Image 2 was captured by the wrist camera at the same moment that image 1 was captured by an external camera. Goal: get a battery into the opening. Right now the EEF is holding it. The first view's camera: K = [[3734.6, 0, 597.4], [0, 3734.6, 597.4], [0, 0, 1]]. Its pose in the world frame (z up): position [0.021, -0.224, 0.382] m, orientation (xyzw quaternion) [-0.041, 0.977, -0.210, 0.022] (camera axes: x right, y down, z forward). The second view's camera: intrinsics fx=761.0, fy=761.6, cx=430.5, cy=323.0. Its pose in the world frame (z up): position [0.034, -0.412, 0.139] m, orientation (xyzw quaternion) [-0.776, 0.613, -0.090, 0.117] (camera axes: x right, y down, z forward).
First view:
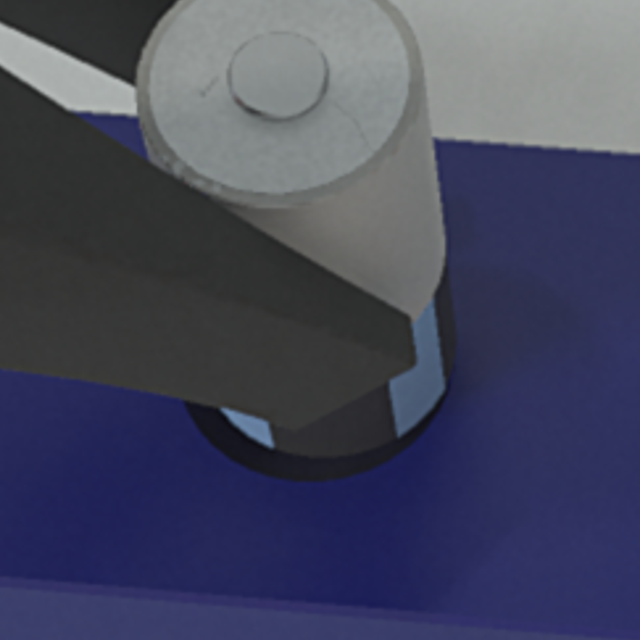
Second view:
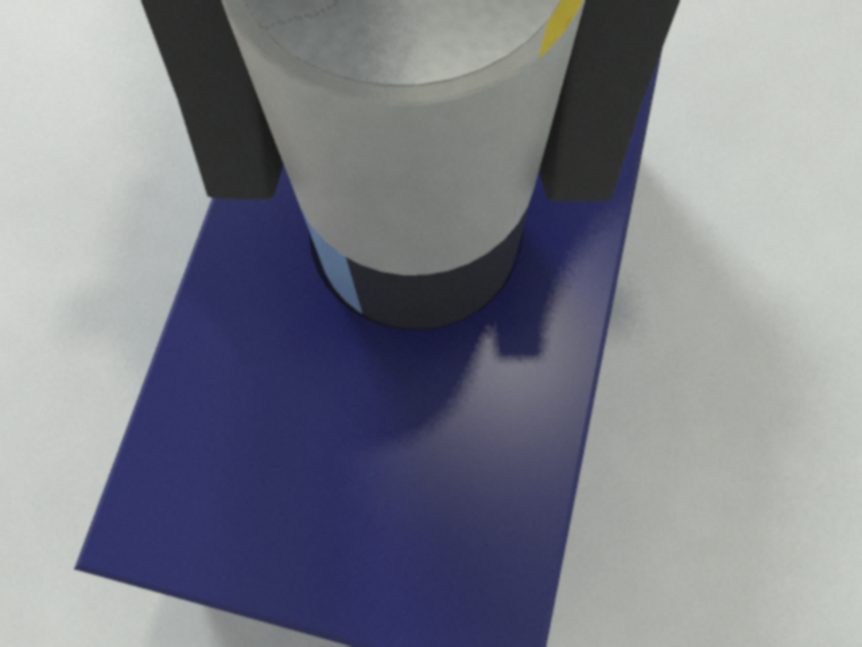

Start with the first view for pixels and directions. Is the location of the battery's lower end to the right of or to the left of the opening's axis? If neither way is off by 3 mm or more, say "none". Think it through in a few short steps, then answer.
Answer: Tip at (329, 344), opening at (315, 357)
Gap along the axis ≈ 1.6 mm
Pushed straight in, it lands at (331, 352)
Its miss has a component of 15.9 px right
Scale that way ≈ 9.8 px/mm
Offset = 15.9 / 9.8 = 1.6 mm
Answer: none
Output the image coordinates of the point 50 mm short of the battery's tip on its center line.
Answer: (279, 80)
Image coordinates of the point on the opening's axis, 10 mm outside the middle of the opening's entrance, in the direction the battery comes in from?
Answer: (306, 309)
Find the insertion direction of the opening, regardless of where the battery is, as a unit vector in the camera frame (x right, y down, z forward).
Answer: [0.02, 0.41, 0.91]
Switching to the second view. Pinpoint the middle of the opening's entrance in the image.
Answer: (415, 227)
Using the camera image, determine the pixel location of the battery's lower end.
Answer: (417, 234)
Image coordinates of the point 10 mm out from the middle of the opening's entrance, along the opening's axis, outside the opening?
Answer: (414, 193)
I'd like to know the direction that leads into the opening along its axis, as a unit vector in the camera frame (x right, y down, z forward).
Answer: [0.00, 0.29, 0.96]
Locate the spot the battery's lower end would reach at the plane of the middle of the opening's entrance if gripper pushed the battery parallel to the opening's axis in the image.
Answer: (418, 239)
